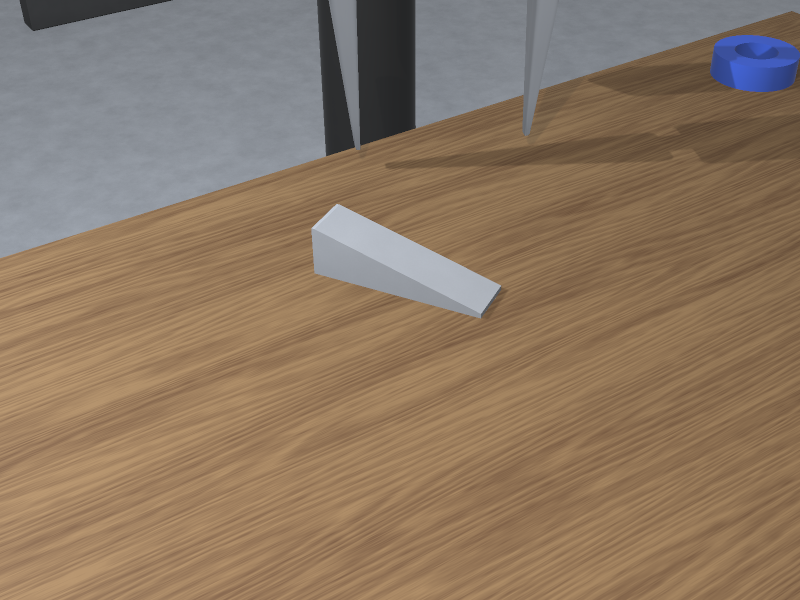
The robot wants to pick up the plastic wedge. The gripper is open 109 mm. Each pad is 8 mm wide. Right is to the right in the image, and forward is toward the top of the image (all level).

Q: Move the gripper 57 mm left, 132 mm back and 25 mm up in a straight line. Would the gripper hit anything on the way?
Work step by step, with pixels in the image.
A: Path of the gripper's tip: [442, 140] to [345, 212]
Height above the table: 15 mm to 40 mm
Nothing is in the way.
Answer: No
